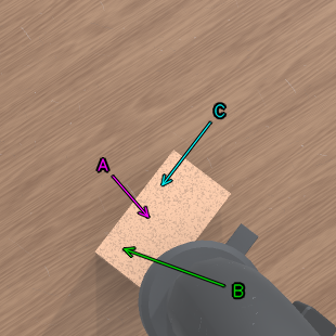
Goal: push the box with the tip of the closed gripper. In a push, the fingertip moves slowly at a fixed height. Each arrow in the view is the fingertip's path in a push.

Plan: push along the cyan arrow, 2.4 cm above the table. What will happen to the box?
It slides, and turns counterclockwise by about 15° (seen from above).

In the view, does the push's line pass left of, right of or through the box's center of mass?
Left of it

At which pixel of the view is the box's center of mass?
(160, 225)

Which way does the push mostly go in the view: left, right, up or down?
down

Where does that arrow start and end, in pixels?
From (210, 122) to (162, 184)
